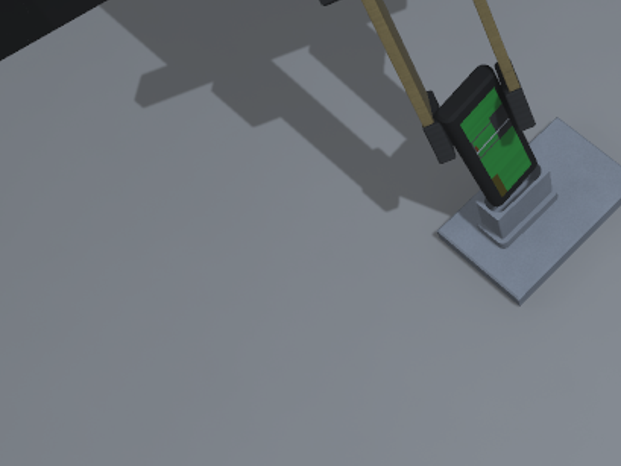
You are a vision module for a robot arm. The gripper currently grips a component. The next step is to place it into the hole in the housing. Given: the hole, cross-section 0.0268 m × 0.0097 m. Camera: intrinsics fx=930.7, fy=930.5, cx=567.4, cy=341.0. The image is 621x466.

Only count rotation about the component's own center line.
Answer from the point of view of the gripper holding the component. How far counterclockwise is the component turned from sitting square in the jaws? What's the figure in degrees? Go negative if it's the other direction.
30
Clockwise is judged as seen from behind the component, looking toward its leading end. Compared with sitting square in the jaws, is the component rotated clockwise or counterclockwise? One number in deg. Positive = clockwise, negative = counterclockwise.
-30
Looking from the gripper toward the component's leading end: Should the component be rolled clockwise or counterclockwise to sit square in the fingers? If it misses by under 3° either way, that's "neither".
Clockwise
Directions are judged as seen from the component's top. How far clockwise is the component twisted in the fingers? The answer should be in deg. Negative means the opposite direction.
-30
